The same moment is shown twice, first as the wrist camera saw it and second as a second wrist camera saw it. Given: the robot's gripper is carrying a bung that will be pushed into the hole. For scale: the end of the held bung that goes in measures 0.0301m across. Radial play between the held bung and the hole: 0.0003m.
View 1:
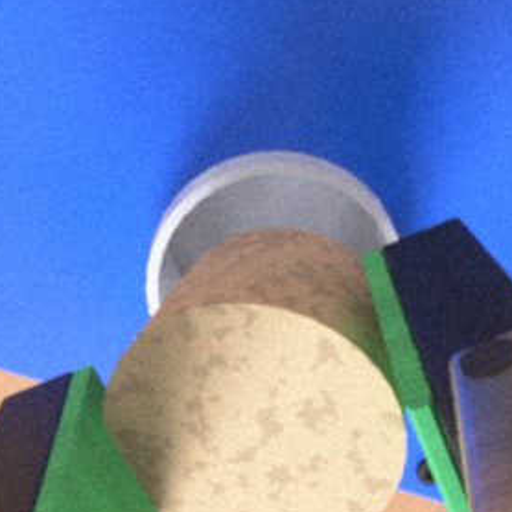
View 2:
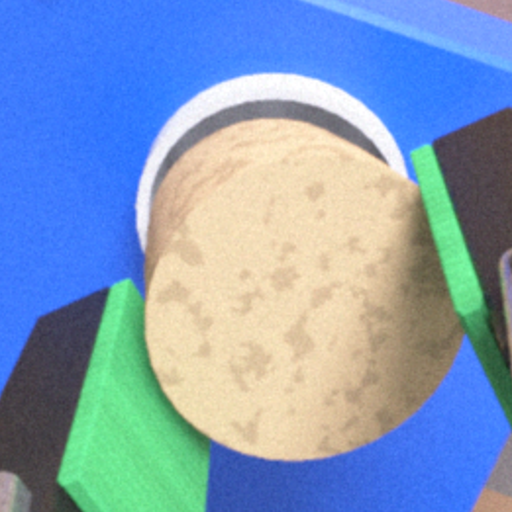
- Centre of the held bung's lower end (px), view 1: (287, 333)
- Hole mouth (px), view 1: (278, 291)
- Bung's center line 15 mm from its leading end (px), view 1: (266, 399)
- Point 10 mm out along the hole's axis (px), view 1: (282, 324)
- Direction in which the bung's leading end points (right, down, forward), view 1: [0.10, -0.56, 0.82]
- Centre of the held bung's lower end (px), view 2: (270, 238)
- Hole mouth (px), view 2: (277, 221)
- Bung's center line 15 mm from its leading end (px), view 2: (298, 286)
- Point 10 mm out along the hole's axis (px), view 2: (277, 257)
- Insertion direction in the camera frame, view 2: [-0.10, -0.50, 0.86]
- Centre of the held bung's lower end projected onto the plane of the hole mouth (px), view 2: (270, 208)
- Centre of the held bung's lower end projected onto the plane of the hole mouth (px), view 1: (284, 304)
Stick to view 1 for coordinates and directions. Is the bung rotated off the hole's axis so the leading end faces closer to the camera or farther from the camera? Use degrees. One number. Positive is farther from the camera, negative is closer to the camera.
-4
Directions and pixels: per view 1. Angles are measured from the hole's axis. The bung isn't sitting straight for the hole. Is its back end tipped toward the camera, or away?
Away
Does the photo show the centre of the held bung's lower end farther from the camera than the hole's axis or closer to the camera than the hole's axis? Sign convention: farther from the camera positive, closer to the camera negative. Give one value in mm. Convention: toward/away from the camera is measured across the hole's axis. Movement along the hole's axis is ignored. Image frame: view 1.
1.8
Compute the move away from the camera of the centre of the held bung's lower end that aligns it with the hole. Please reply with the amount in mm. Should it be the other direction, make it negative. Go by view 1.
-1.8
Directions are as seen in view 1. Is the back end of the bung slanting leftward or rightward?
It slants leftward.
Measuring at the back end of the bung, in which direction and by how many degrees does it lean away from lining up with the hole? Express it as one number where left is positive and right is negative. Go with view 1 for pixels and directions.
+12°
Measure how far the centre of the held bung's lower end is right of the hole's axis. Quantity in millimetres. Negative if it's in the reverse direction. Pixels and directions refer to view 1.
0.5
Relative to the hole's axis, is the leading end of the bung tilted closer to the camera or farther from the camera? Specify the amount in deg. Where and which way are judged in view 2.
6 degrees farther
